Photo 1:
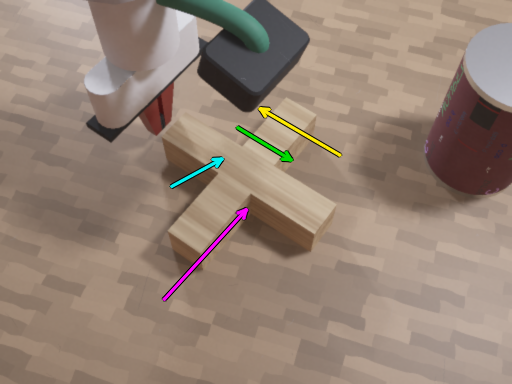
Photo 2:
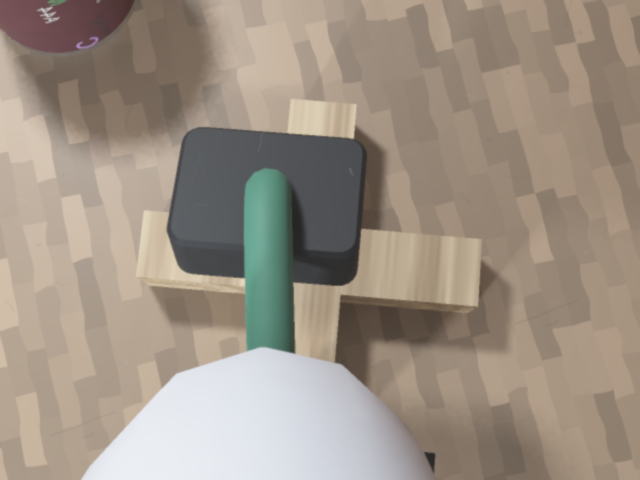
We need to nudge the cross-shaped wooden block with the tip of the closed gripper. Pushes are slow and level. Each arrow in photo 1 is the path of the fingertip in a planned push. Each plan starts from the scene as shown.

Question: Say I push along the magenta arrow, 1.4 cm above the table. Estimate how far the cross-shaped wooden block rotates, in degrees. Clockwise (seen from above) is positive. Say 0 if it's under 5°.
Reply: -8

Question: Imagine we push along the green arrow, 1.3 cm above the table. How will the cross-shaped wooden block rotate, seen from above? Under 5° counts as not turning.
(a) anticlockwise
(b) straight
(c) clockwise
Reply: c

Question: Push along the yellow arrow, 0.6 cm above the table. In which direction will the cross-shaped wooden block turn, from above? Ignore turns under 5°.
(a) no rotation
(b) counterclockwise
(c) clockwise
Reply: b
